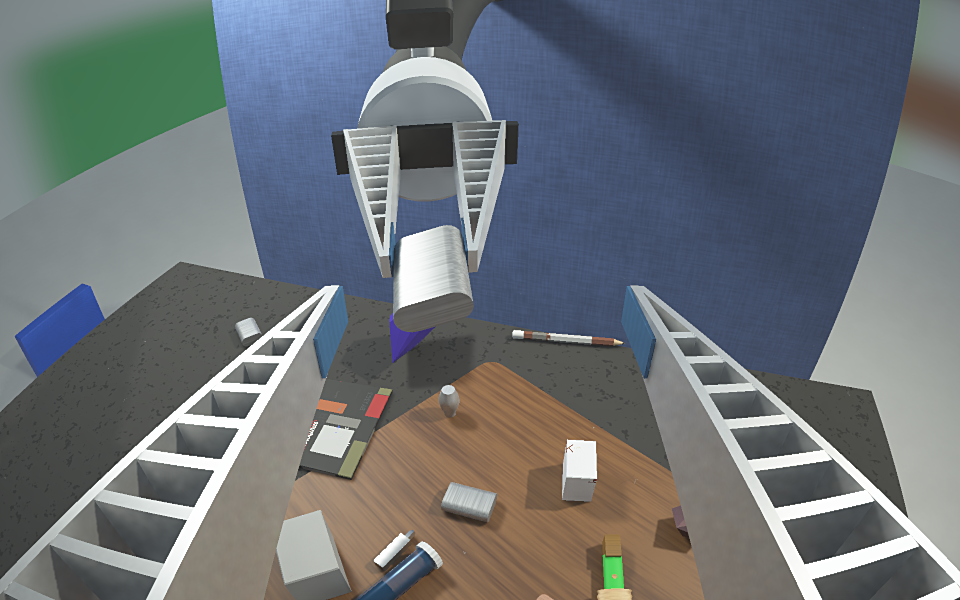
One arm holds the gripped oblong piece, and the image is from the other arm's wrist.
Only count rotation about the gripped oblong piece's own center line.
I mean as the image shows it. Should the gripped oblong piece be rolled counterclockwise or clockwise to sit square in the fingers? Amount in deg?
15° clockwise

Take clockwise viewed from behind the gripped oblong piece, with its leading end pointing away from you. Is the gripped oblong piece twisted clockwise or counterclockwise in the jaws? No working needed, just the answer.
Clockwise

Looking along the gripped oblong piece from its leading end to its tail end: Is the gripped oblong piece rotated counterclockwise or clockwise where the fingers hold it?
Counterclockwise
